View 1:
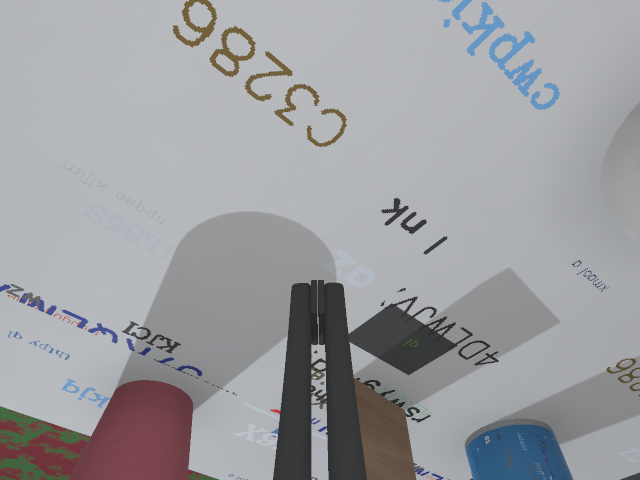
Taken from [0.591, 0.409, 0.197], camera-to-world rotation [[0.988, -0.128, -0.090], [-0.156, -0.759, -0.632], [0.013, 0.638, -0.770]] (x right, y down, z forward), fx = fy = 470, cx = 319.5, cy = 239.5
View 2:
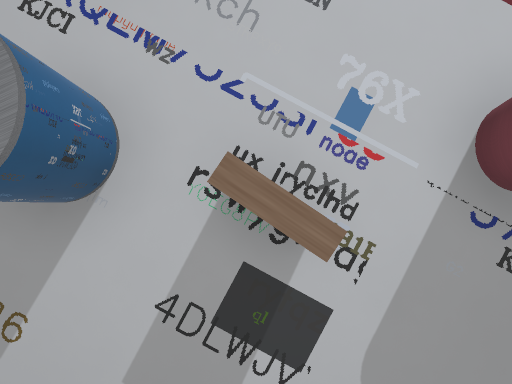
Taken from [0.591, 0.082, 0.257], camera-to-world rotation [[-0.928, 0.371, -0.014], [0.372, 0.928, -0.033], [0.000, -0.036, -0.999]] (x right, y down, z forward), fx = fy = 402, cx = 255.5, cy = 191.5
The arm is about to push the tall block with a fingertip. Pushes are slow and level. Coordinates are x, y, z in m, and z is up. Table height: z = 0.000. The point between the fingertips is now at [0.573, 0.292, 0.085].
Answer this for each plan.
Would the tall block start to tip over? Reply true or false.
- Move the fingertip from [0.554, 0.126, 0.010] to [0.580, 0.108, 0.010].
false
